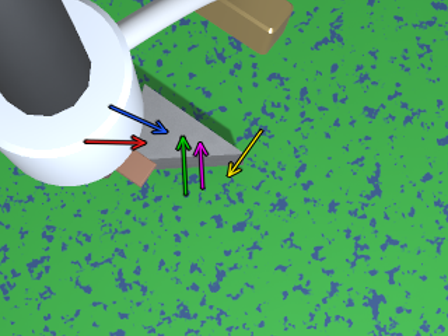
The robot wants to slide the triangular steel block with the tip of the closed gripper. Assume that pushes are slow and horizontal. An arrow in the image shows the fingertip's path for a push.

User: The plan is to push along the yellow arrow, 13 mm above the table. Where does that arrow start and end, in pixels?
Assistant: From (261, 130) to (228, 175)

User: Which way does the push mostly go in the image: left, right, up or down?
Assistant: down

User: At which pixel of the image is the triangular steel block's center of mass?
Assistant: (171, 138)

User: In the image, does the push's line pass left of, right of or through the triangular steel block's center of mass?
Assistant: Right of it

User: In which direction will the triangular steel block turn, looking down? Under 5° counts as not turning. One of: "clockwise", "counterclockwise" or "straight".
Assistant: clockwise
